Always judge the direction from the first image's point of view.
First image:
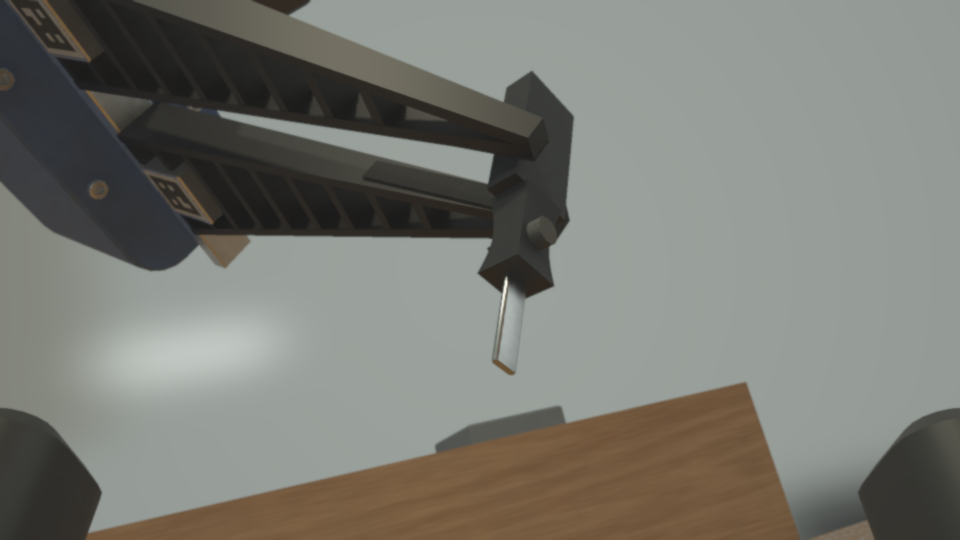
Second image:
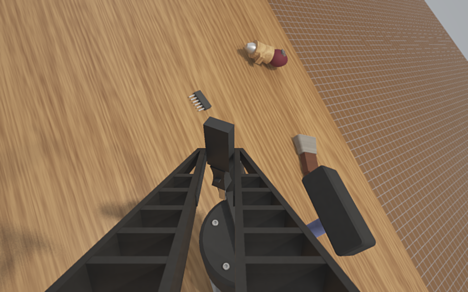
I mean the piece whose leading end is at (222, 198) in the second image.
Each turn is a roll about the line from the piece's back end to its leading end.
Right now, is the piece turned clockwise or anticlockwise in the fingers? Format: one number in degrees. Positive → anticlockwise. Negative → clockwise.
26
